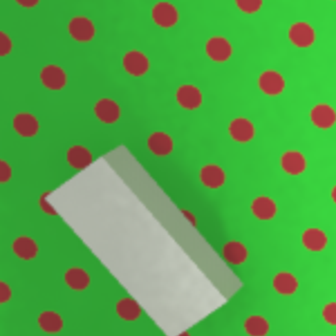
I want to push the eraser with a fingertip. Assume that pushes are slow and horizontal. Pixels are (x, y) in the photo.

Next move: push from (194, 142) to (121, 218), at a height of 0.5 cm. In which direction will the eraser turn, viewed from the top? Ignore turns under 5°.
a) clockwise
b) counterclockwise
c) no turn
b
